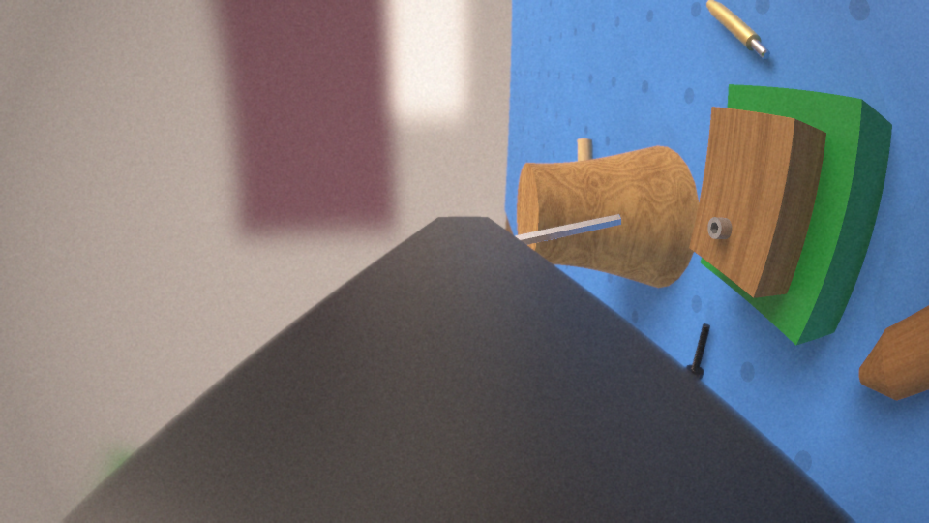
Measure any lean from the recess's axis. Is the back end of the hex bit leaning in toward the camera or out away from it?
away
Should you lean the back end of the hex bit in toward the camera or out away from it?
toward
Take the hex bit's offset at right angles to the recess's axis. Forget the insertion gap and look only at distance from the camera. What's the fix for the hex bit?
Move it toward the camera.
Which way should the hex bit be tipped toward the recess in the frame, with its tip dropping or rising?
dropping
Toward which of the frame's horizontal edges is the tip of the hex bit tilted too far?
Toward the top edge
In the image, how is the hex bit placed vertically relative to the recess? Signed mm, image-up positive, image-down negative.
+1.5 mm
